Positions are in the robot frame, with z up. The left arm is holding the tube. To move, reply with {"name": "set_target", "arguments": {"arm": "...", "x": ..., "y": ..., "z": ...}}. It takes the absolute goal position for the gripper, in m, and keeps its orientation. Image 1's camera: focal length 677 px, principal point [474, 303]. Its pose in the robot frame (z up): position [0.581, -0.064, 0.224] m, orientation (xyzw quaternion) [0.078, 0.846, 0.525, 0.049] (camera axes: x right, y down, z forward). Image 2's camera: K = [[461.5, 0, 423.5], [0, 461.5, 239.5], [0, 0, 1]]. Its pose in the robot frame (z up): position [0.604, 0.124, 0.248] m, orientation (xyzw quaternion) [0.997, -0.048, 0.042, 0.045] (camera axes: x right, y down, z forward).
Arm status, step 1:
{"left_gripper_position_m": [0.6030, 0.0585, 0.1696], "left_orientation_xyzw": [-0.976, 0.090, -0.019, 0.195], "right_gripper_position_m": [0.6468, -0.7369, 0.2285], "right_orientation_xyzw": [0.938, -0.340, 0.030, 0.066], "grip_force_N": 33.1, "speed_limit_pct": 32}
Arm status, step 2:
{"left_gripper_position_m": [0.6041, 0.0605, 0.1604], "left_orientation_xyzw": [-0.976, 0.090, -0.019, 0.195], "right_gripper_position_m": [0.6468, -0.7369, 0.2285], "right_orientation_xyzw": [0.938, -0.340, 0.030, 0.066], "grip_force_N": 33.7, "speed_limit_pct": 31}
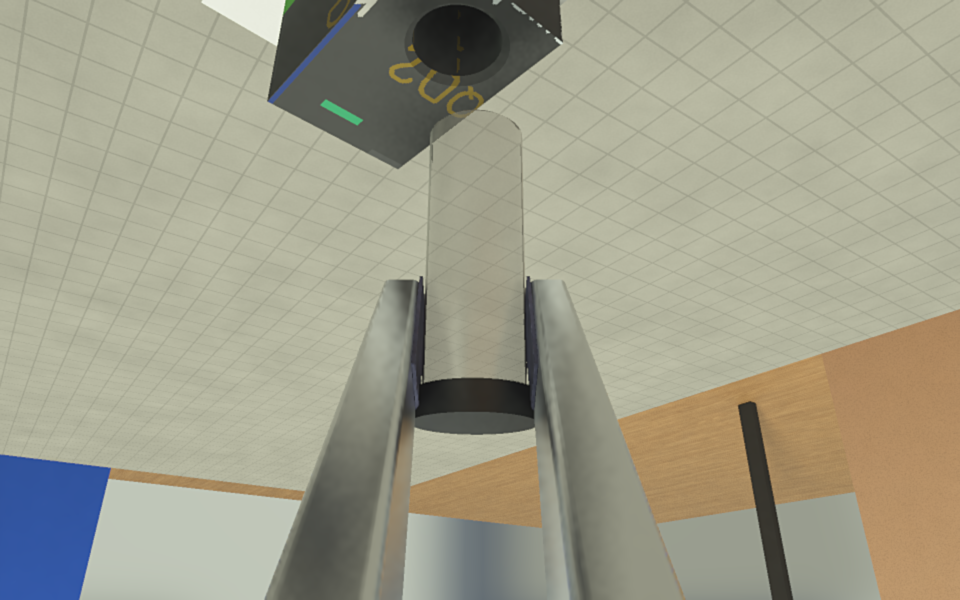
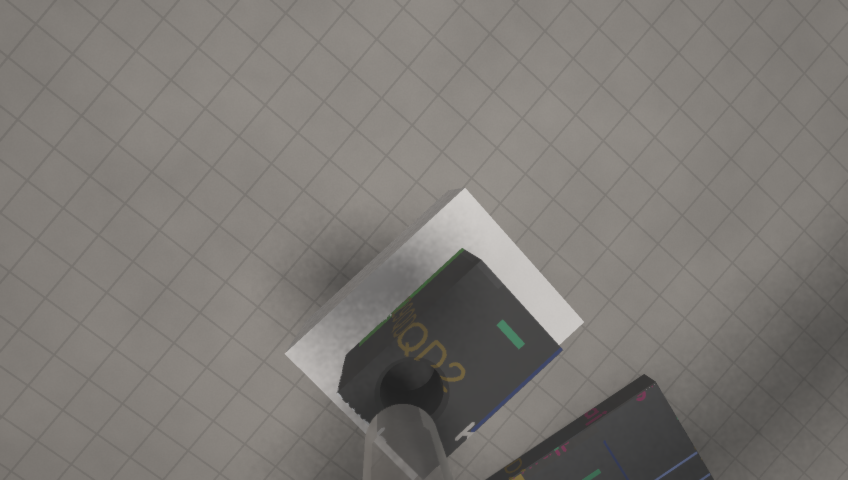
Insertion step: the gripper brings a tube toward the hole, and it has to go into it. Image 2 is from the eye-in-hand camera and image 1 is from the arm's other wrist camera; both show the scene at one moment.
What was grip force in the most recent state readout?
33.7 N

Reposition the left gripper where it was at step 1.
{"name": "set_target", "arguments": {"arm": "left", "x": 0.6030, "y": 0.0585, "z": 0.1696}}

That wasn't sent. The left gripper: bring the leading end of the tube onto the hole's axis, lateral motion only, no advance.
{"name": "set_target", "arguments": {"arm": "left", "x": 0.6090, "y": 0.0611, "z": 0.1604}}
